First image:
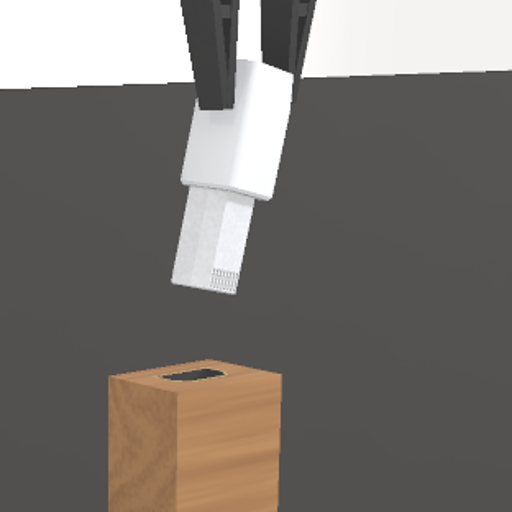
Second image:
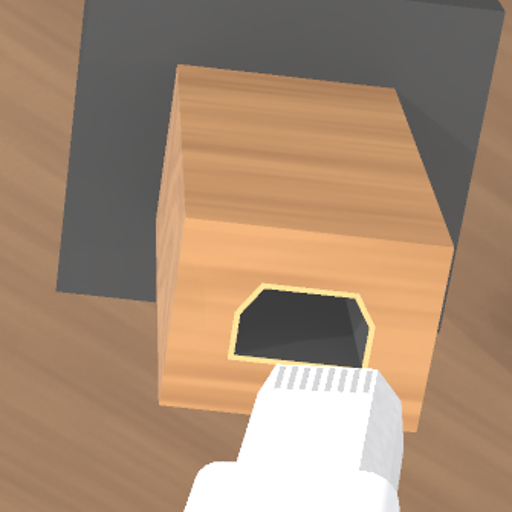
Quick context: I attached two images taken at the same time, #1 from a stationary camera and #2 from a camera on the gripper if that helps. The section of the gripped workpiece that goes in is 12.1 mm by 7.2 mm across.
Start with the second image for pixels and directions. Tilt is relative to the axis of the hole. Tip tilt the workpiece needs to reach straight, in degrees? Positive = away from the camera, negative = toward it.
-4.7°
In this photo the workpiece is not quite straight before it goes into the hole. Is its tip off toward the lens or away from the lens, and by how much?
Away from the lens, 4.7°
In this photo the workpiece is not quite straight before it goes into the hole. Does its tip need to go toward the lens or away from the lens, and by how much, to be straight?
Toward the lens, 4.7°
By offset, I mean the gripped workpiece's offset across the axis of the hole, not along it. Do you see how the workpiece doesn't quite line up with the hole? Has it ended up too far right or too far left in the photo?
It's ended up too far right.
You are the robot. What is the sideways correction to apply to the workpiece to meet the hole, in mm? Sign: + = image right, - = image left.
-1.1 mm
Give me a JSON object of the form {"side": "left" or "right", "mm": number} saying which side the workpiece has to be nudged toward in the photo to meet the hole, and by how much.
{"side": "left", "mm": 1.1}
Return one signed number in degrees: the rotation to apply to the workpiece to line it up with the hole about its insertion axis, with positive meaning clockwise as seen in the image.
12.4
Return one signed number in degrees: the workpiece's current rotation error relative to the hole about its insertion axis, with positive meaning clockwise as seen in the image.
-12.4
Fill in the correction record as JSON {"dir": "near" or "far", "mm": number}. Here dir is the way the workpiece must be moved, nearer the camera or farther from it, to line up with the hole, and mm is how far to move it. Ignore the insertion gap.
{"dir": "far", "mm": 2.8}
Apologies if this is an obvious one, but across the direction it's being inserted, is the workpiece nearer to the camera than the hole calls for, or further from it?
nearer
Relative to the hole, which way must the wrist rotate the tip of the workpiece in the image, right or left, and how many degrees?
Left, 13.1 degrees
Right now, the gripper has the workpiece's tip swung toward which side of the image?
Right
